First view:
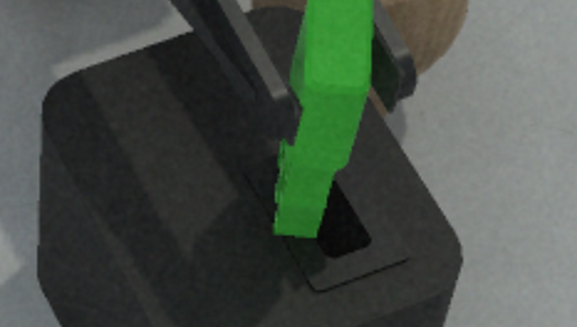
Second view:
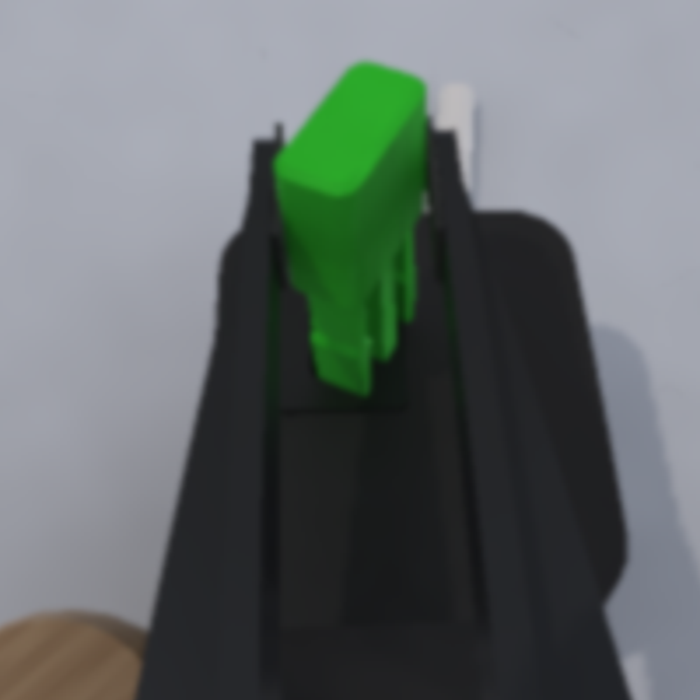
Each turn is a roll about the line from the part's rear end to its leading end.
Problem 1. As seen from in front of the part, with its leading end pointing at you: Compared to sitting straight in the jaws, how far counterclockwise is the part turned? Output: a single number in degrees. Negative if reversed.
29.2
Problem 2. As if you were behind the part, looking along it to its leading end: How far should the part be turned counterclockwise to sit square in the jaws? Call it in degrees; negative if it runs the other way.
29.2
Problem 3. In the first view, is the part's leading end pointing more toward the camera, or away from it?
Away
